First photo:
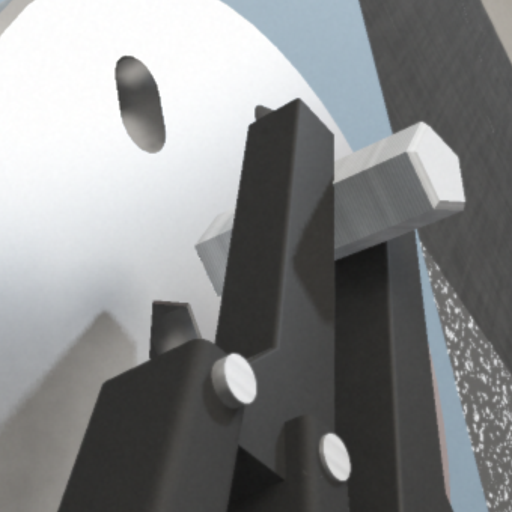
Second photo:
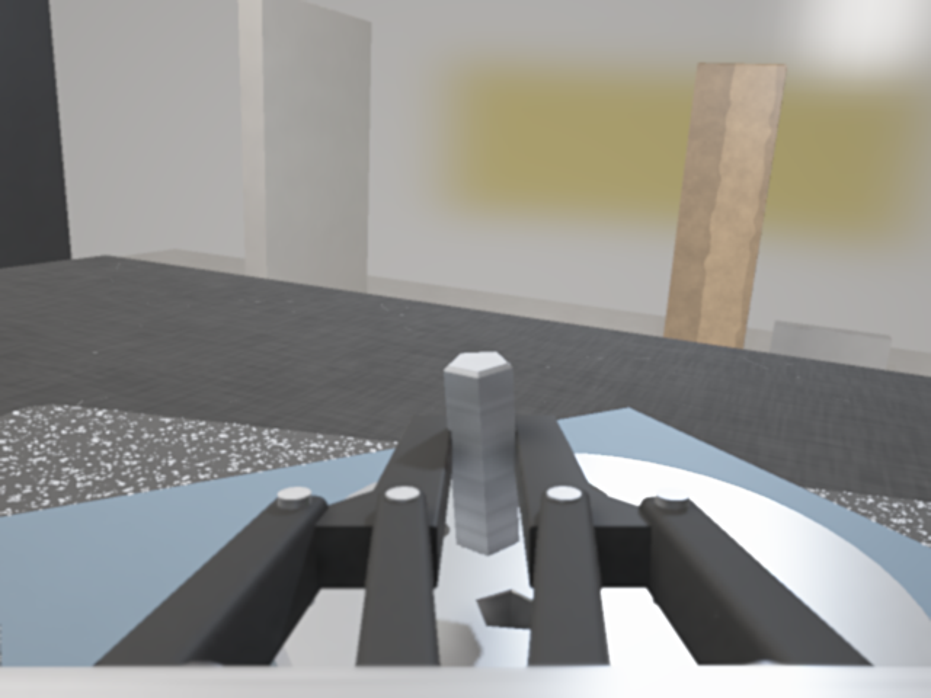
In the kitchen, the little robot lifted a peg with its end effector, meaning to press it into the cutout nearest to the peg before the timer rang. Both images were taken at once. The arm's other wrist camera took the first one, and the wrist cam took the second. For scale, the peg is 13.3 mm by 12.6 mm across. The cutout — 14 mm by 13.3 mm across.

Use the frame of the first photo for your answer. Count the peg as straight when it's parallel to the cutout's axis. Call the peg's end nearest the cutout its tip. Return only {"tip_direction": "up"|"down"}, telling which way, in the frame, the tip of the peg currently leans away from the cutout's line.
{"tip_direction": "down"}

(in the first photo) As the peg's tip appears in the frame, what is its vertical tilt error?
Tip tilted down

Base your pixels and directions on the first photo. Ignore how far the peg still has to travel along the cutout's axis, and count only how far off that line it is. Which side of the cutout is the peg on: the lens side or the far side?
the far side

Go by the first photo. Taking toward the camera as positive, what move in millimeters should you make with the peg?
2.3 mm

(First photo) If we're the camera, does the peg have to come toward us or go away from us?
toward us

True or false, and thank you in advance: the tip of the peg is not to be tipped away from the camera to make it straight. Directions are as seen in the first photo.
True

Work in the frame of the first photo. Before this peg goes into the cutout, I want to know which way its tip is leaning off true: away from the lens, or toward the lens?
Away from the lens

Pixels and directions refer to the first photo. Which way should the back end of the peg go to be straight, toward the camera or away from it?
Away from the camera, by 7°.

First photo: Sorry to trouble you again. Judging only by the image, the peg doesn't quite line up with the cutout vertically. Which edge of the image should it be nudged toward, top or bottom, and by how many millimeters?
Bottom, 9.4 mm

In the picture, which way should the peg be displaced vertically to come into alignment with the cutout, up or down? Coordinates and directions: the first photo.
Down
